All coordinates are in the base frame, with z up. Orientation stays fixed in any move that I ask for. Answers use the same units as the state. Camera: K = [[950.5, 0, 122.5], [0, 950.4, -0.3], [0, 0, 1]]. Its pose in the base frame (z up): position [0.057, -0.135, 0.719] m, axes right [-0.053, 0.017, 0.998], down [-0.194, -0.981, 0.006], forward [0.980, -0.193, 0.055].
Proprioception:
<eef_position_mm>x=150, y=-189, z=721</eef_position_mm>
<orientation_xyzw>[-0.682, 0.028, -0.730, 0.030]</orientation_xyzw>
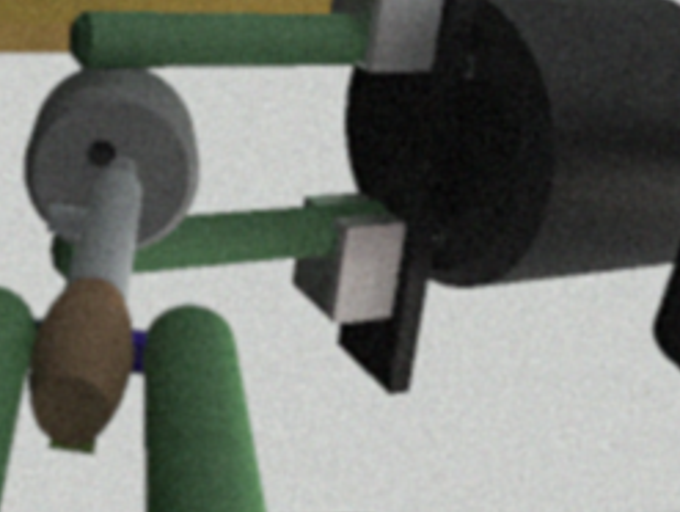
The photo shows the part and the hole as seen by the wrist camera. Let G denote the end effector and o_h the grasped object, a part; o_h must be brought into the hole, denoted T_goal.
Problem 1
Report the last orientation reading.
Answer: [-0.682, 0.028, -0.730, 0.030]
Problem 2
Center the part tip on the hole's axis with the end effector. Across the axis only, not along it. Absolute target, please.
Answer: x=150, y=-188, z=717
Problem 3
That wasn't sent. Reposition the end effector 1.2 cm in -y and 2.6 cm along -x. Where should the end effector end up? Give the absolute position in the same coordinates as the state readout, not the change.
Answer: x=124, y=-201, z=721
